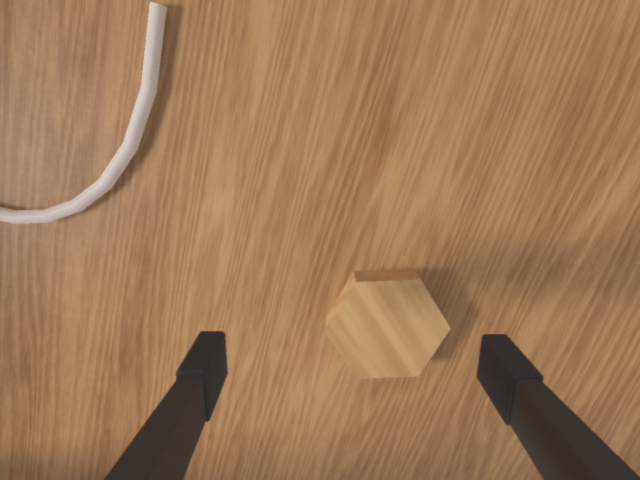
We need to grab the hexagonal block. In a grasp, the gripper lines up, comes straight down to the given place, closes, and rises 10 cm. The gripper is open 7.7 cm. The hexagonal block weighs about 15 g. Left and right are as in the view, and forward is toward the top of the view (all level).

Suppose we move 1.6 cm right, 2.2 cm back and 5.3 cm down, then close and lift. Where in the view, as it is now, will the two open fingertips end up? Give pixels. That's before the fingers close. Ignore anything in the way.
(293, 329) and (463, 331)

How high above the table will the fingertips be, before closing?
0.7 cm

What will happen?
It's held firmly, and lifts cleanly.

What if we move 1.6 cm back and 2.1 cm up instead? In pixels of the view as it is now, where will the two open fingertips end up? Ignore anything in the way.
(212, 451) and (502, 455)

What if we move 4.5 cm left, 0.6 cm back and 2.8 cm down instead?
(128, 324) and (330, 327)
